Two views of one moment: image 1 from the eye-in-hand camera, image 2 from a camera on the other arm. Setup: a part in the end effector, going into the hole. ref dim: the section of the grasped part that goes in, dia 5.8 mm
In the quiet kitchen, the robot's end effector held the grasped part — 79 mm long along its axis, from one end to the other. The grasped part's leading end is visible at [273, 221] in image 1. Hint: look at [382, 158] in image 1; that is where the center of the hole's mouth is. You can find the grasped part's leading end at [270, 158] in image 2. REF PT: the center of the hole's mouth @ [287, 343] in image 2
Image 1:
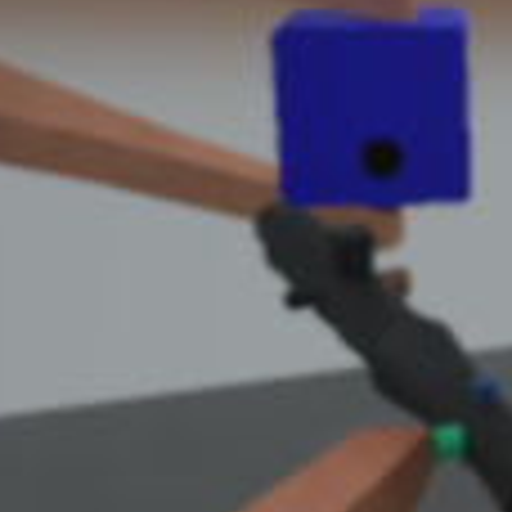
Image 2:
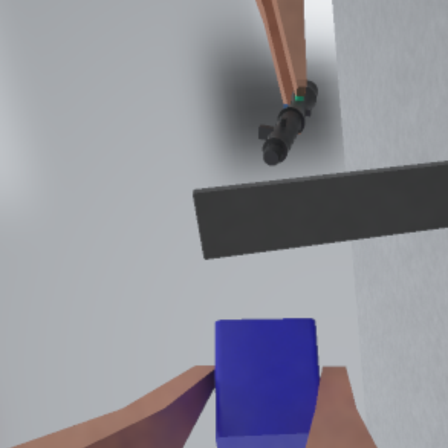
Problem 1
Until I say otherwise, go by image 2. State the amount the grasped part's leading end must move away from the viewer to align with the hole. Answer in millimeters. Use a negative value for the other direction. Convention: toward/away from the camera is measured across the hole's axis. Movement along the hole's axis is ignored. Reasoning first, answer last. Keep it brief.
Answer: Tip at [270, 158], hole at [287, 343]
Gap along the axis ≈ 59.5 mm
Pushed straight in, it lands at [279, 327]
Its miss has a component of 16.7 px toward the viewer
Scale that way ≈ 1.59 px/mm
Offset = 16.7 / 1.59 = 10.5 mm
Final answer: 10.5
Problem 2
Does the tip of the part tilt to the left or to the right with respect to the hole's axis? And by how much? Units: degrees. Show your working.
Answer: Tip at [270, 158]
50 mm back along its center line: [296, 111]
If it were straight, that would be at [265, 45]
The difference has a component of 29.0 px to the right
At about 2.78 px/mm, that's 29.0 / 2.78 = 10.4 mm
Its back end leans asin(10.4 / 50) = 12° that way, so its tip points to the left
Final answer: left, 12°
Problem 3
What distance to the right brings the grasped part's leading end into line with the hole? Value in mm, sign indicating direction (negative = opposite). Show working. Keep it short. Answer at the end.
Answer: Tip at [270, 158], hole at [287, 343]
Gap along the axis ≈ 59.5 mm
Pushed straight in, it lands at [279, 327]
Its miss has a component of 6.9 px to the left
Scale that way ≈ 3.56 px/mm
Offset = 6.9 / 3.56 = 1.9 mm
Final answer: 1.9
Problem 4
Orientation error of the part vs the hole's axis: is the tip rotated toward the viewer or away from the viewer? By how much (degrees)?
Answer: toward, 28°
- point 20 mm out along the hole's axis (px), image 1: [376, 182]
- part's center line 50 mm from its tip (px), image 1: [471, 416]
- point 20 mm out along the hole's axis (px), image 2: [283, 284]
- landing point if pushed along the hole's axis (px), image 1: [310, 143]
